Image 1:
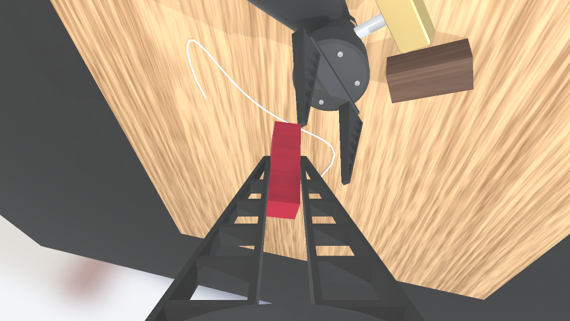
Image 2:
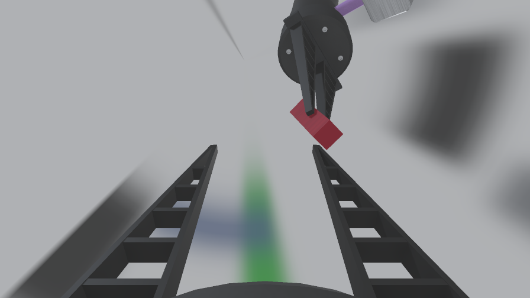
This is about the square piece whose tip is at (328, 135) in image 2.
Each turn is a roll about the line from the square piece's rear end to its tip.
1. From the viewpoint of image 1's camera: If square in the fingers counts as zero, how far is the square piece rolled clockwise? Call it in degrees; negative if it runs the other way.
+8
